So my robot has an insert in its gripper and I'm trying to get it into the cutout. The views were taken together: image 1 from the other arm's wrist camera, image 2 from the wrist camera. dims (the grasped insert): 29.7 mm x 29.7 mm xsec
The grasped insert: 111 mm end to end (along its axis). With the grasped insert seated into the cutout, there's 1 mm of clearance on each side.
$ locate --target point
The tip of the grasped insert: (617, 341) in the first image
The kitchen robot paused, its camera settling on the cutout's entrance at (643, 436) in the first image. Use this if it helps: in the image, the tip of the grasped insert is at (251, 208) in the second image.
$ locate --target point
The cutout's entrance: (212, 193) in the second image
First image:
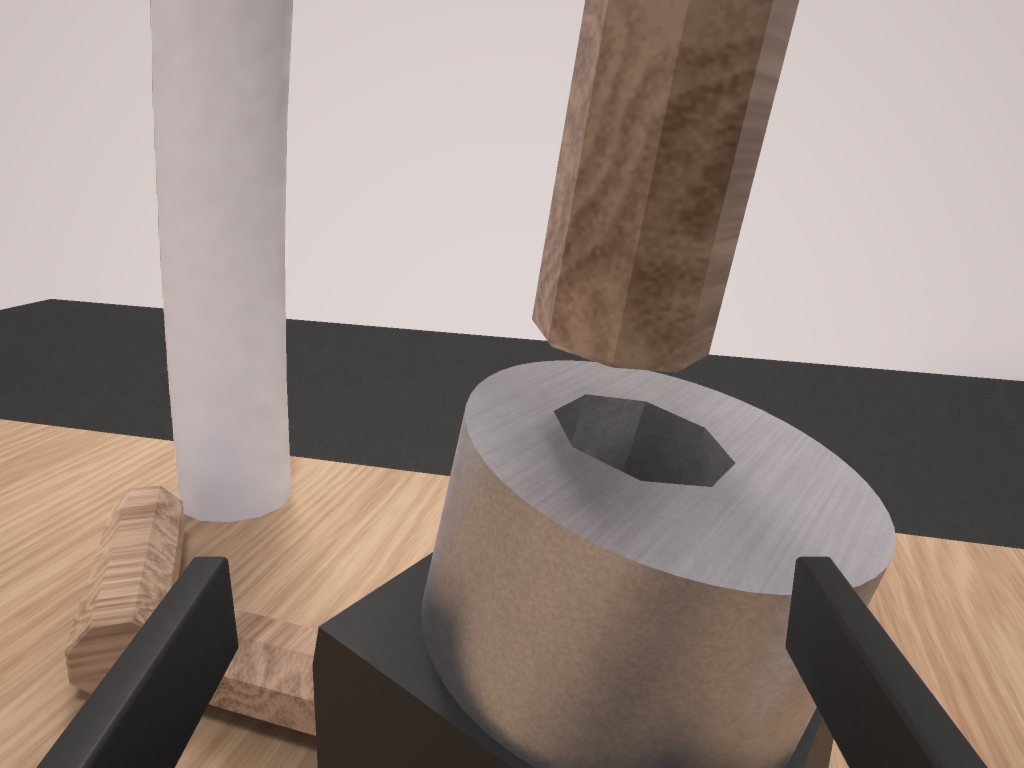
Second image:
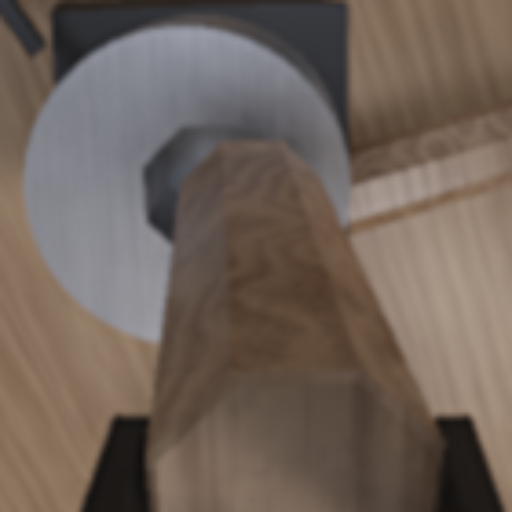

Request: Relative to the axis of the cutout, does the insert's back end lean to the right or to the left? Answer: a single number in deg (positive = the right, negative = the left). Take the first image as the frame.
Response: -5
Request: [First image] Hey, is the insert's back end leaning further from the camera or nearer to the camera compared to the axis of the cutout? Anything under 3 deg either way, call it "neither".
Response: neither
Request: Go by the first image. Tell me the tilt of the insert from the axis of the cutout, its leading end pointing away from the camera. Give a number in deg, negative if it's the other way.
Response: -1
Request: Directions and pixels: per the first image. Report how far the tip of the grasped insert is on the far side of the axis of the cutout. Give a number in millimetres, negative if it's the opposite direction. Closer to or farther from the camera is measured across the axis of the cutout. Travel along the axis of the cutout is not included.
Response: 3
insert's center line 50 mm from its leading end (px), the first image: (680, 42)
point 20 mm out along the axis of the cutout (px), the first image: (676, 336)
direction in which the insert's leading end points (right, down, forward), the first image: [-0.15, 0.92, 0.36]
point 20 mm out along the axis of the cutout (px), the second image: (203, 218)
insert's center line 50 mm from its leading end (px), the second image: (264, 291)
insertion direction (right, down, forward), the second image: [0.00, -0.28, 0.96]
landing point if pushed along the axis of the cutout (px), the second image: (254, 190)
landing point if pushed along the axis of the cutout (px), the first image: (595, 415)
